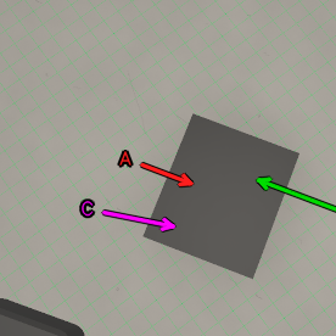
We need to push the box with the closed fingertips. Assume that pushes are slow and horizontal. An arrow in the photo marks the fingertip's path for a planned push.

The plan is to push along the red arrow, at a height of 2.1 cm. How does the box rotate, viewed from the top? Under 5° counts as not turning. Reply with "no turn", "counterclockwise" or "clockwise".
no turn
